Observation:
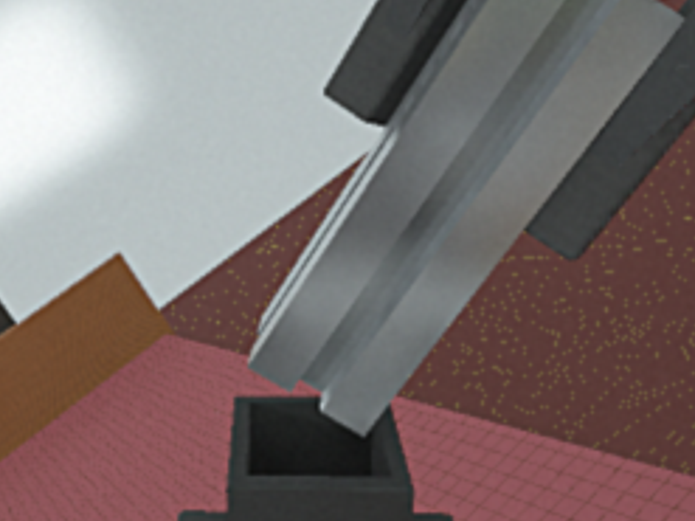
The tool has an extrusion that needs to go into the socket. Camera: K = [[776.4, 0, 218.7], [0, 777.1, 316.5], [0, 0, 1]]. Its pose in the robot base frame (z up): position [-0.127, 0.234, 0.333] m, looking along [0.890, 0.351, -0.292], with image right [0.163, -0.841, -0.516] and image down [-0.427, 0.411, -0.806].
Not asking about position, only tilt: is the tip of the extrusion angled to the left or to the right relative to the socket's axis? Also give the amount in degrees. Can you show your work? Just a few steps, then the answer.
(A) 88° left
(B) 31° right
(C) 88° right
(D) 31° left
Tip at [309, 372]
50 mm back along its center line: [508, 88]
If it were straight, that would be at [314, 36]
The difference has a component of 198.2 px to the right
At about 7.73 px/mm, that's 198.2 / 7.73 = 25.6 mm
Its rear end leans asin(25.6 / 50) = 31° that way, so its tip points to the left
So: D

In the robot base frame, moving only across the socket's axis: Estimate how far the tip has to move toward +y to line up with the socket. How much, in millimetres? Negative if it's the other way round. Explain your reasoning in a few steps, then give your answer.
Move to the right ≈ 1.0 mm, along [0.05, -0.87, -0.49]
Move further from the camera ≈ -7.1 mm, along [1.00, 0.05, 0.00]
y: 1.0 × -0.87 + -7.1 × 0.05 = -1.2 mm
So: -1.2

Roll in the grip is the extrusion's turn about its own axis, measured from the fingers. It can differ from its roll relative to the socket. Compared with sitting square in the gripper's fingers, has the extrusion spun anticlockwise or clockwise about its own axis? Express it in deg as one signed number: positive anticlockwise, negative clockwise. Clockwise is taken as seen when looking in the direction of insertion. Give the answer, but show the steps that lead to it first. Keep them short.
Across its tip, its midline runs from [255, 340] to [363, 404]
Square in the fingers, that would run from [262, 333] to [358, 413]
So it's rolled about 24° anticlockwise
So: 24

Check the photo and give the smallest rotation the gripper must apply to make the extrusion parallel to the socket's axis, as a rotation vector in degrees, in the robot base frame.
[-31, -2, 0]

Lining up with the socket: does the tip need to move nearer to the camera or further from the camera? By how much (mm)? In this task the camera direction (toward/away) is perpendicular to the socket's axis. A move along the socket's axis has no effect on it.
Nearer, 7.1 mm

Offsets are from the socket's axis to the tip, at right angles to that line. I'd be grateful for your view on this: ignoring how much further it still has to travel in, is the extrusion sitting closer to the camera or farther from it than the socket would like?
farther

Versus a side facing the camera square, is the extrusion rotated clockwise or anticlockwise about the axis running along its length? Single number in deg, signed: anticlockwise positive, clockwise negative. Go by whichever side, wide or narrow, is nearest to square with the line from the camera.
11

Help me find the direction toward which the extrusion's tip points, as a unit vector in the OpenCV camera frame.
[-0.48, 0.78, 0.40]

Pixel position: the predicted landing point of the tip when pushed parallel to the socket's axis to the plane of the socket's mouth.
[308, 412]

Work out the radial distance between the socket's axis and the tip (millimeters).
7.2 mm
